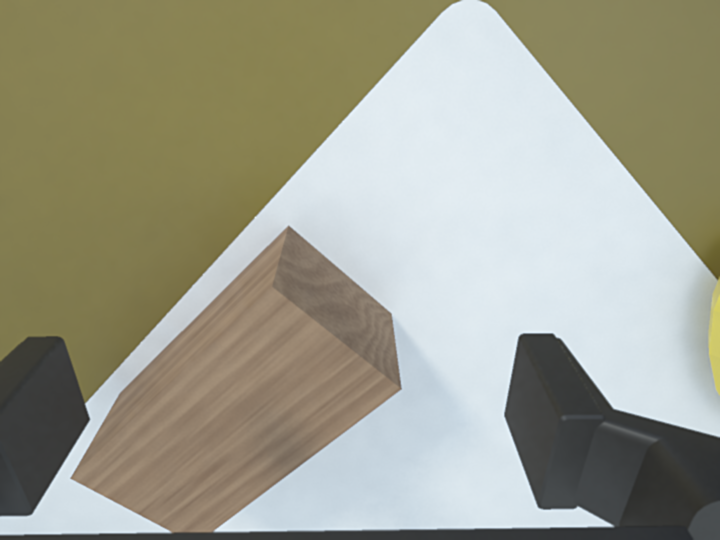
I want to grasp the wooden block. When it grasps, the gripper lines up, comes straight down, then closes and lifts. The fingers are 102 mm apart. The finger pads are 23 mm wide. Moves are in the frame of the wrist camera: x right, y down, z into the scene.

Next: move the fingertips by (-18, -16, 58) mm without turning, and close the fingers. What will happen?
It slips out as the fingers close.
